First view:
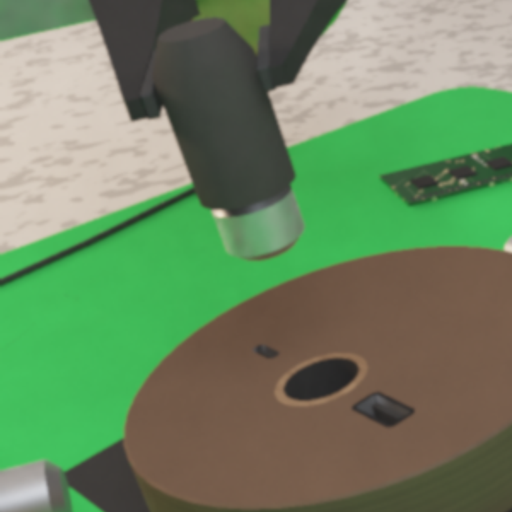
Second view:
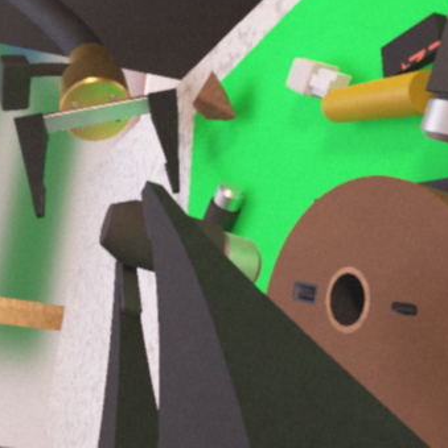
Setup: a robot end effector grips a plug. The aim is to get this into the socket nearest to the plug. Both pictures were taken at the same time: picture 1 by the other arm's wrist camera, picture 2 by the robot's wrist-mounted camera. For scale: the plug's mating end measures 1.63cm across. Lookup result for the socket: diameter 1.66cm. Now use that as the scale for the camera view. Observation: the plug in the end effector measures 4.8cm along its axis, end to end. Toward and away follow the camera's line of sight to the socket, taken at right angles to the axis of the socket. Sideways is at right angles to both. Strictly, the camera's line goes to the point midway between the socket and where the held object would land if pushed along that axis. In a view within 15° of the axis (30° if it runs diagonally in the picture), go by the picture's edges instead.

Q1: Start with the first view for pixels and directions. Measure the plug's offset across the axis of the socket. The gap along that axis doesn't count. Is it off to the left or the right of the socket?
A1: left
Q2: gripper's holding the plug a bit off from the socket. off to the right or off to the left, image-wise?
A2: to the left
